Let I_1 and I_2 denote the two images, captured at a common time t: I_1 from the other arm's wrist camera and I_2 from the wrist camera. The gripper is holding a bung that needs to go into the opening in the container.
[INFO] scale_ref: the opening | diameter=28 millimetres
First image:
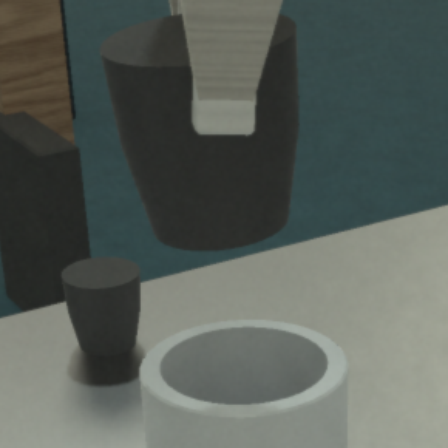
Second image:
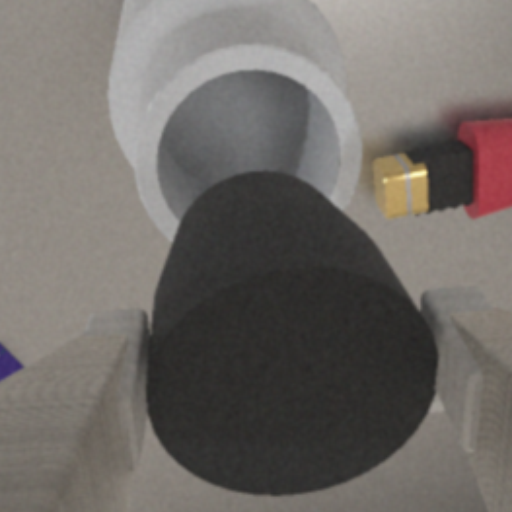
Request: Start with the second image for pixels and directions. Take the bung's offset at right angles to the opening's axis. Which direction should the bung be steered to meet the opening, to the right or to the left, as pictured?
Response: It should be steered to the right.
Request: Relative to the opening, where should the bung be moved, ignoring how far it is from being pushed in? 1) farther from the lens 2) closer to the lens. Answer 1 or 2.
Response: 2
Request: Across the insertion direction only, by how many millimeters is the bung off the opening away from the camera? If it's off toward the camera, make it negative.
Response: +2 mm
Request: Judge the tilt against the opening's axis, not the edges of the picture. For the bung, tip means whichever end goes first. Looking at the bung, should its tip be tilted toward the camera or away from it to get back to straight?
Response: away
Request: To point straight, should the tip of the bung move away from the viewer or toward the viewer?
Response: away
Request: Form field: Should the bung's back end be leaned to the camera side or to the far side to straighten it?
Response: The back end should be leaned 4.2° to the camera side.
